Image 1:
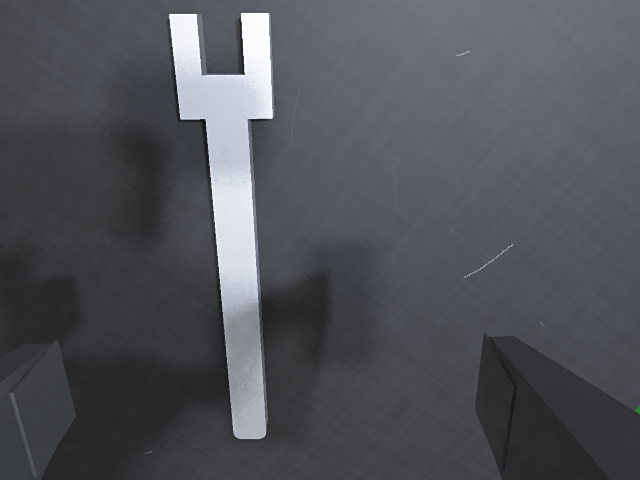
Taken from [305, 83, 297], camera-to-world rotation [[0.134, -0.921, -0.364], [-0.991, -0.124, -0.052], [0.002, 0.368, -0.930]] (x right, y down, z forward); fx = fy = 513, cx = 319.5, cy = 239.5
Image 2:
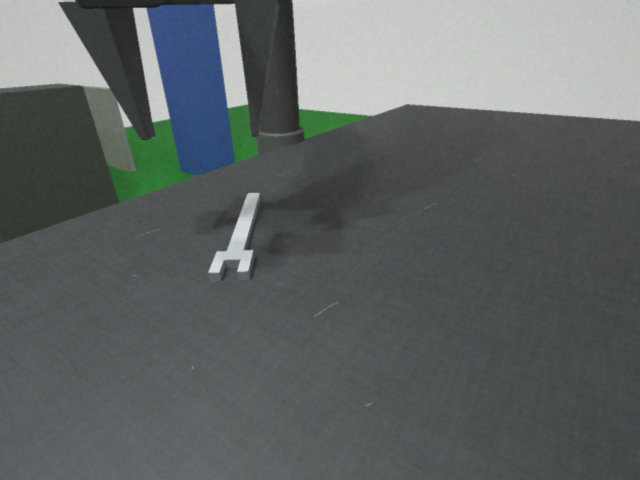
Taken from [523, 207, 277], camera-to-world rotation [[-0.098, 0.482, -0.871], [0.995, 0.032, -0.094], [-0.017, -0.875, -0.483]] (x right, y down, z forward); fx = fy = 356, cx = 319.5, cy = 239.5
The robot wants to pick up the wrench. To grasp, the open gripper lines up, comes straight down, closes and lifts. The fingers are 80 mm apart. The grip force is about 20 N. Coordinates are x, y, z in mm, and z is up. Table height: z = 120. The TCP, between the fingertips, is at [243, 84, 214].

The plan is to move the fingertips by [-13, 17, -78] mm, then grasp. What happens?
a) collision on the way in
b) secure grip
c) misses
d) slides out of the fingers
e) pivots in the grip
c
